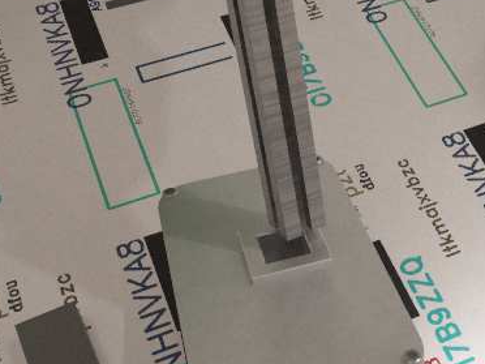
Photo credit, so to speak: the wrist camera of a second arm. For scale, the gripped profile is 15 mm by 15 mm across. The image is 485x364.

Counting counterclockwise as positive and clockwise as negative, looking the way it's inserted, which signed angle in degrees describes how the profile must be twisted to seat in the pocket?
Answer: -14°

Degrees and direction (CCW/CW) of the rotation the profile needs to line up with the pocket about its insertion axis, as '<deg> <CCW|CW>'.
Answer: 14 CW

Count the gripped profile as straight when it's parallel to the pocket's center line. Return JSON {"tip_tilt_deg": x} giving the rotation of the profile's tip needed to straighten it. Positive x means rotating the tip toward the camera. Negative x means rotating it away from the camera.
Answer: {"tip_tilt_deg": -7}

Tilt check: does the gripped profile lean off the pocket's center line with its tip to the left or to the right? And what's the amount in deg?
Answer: right, 1°

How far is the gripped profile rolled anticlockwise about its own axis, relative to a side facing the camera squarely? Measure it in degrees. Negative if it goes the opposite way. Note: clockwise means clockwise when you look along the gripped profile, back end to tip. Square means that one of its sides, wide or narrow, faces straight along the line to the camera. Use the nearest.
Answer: 22

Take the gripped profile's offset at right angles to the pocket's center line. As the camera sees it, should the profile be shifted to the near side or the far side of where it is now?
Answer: the near side

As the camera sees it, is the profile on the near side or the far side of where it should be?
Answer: the far side
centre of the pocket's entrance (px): [283, 243]
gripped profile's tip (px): [297, 224]
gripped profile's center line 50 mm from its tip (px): [274, 90]
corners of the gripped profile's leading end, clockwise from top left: [268, 223], [306, 208], [326, 225], [287, 240]
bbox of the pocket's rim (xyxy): [256, 225, 311, 263]
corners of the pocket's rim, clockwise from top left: [256, 235], [300, 225], [311, 251], [266, 263]
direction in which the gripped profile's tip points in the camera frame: [0.09, 0.87, 0.49]

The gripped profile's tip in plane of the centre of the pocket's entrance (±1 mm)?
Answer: no
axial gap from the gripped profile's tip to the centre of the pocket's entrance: 5 mm
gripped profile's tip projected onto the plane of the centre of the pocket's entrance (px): [299, 235]
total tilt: 8°
